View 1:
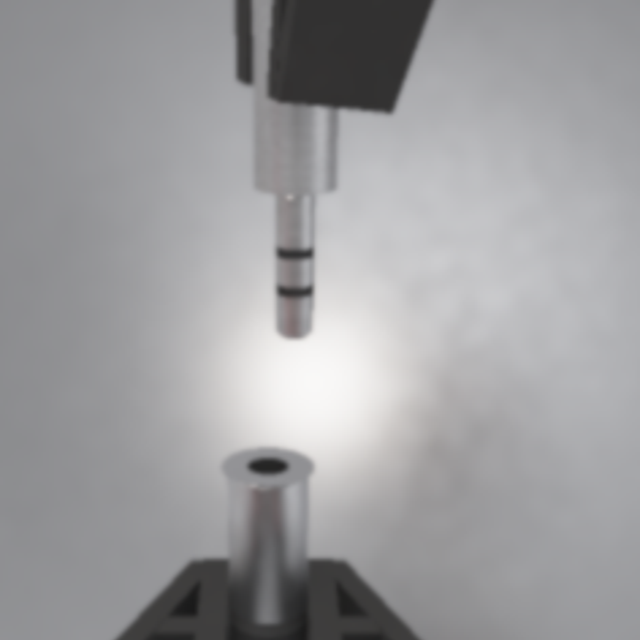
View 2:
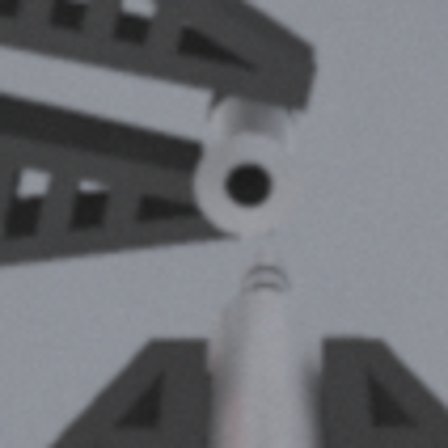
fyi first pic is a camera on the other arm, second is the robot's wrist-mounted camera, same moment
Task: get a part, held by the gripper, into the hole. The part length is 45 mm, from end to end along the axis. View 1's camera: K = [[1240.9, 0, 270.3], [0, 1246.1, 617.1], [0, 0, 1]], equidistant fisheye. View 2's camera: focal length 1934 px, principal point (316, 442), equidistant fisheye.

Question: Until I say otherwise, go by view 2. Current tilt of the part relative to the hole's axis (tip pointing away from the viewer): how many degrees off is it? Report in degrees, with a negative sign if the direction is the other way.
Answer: 0
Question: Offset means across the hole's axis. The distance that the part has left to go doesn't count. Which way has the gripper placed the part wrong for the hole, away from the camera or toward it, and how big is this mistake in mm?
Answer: Away from the camera, 2.8 mm.
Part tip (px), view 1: (294, 336)
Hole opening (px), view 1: (268, 466)
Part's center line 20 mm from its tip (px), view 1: (295, 120)
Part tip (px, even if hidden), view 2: (265, 268)
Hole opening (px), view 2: (248, 185)
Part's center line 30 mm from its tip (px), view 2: (265, 433)
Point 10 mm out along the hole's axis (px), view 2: (247, 224)
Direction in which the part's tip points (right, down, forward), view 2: [-0.02, -0.43, 0.90]
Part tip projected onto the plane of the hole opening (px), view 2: (265, 217)
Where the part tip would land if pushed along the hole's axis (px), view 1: (293, 457)
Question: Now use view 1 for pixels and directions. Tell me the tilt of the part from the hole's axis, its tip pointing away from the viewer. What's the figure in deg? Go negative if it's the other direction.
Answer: 0
